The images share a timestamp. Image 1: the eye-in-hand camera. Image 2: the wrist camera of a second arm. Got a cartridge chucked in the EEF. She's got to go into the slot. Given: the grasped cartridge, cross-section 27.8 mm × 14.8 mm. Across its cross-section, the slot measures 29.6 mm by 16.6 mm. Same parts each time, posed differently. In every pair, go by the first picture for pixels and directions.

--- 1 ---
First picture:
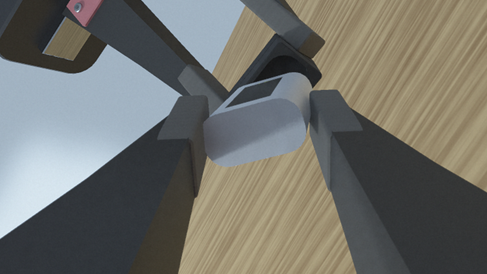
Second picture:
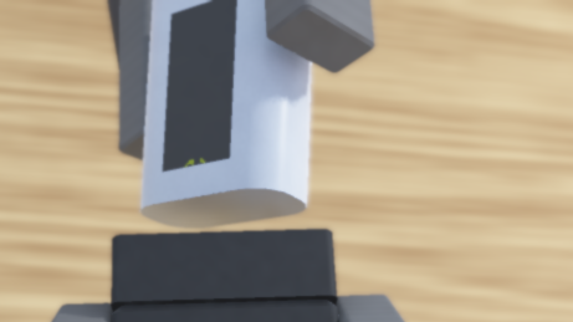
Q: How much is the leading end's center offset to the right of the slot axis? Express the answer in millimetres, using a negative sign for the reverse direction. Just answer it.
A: -0.4
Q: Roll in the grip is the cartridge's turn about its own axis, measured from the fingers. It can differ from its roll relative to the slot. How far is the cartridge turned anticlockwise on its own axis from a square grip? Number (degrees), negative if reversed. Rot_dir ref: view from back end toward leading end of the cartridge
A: 15
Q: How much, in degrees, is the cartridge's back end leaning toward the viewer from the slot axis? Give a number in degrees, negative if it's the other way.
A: 4
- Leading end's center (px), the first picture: (272, 100)
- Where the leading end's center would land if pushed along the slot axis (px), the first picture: (271, 93)
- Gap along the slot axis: 8.0 mm

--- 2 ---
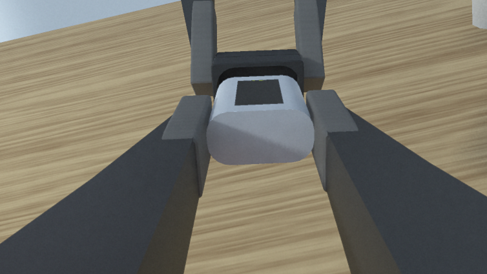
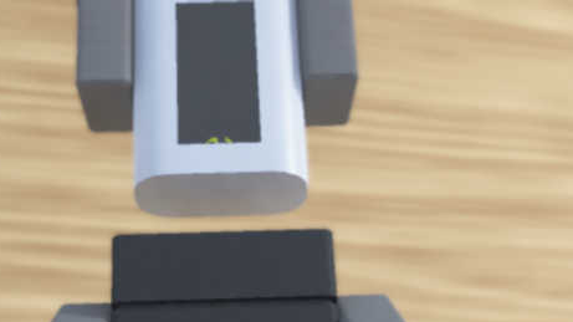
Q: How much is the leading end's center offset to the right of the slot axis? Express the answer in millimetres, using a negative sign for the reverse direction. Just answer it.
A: 0.0
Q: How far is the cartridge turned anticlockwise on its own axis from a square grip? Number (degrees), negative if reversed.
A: 0
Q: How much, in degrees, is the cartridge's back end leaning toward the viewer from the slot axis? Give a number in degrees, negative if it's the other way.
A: 0
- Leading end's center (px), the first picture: (258, 97)
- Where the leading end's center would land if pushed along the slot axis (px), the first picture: (258, 89)
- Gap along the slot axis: 10.8 mm

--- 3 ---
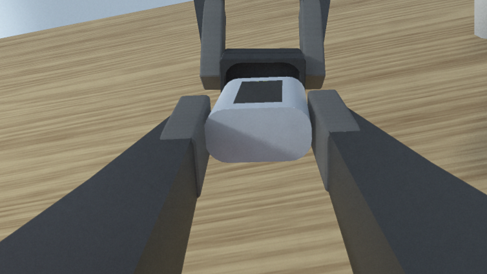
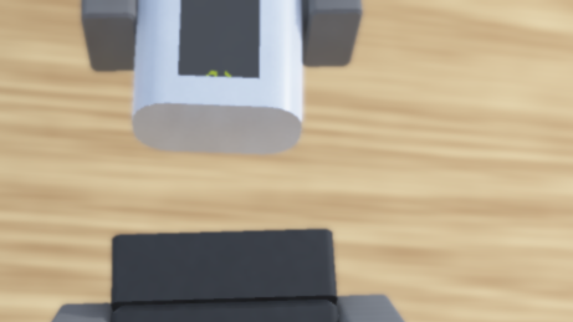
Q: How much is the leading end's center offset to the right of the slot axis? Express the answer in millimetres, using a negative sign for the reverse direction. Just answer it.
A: 0.3
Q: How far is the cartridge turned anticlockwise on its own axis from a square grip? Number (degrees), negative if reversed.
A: 0
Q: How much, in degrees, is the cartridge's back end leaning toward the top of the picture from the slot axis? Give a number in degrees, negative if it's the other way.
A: 1
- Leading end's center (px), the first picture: (263, 99)
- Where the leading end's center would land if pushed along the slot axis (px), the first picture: (263, 82)
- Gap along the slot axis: 22.7 mm

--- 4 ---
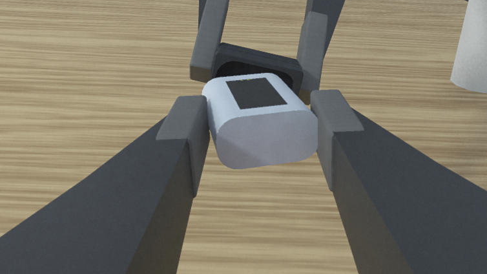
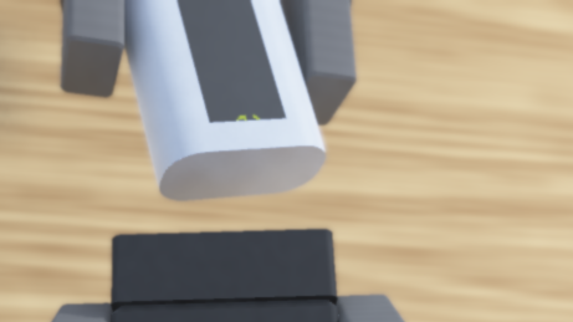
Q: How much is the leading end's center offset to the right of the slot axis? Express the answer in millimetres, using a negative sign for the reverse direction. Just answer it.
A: -3.6
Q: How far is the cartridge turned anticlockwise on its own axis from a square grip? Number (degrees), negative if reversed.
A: 0
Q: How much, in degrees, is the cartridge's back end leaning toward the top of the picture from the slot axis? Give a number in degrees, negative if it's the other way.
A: -2
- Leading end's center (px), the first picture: (243, 96)
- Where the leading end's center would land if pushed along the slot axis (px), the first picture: (244, 85)
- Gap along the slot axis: 14.5 mm
